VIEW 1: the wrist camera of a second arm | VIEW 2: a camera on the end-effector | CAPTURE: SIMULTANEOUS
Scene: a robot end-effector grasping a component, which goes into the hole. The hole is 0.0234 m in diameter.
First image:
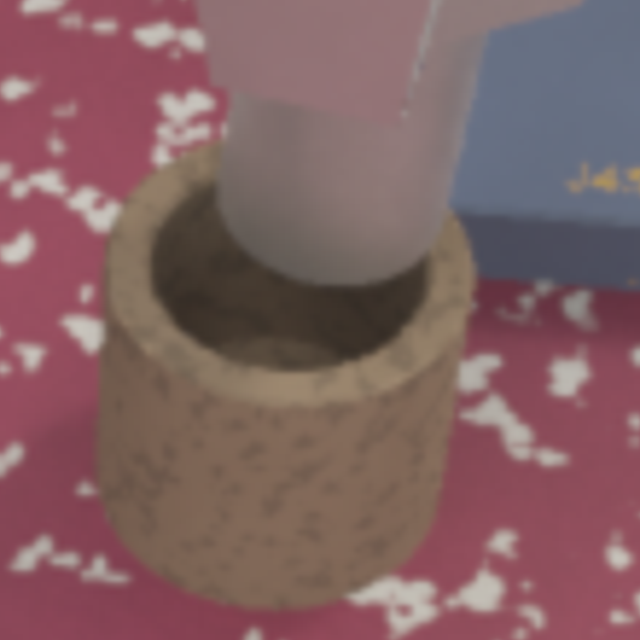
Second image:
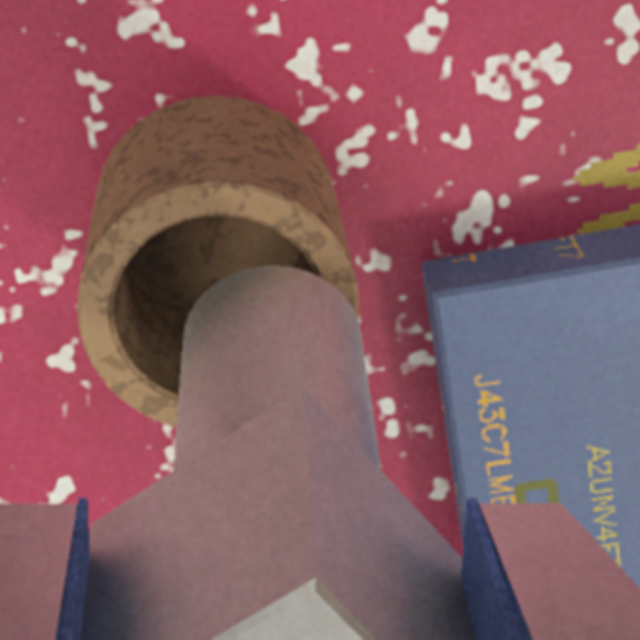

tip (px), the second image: (272, 343)
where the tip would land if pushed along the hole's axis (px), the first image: (328, 219)
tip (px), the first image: (331, 196)
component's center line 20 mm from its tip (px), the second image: (275, 460)
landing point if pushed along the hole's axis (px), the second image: (270, 330)
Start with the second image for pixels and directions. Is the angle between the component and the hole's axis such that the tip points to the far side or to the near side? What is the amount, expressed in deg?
near side, 3 degrees
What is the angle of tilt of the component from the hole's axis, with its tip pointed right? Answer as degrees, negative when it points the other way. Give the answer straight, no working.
+2
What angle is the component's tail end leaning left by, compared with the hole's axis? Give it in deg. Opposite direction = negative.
+2
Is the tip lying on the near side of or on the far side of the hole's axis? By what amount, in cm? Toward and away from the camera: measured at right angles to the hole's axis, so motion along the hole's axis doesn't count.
far side, 0.25 cm
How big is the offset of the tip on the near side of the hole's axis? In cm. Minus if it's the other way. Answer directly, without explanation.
-0.25
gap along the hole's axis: 0.28 cm
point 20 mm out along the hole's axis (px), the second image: (221, 415)
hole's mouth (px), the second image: (218, 314)
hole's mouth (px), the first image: (288, 262)
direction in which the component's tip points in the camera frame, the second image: [0.04, -0.41, 0.91]
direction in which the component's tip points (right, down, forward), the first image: [-0.03, 0.56, 0.83]
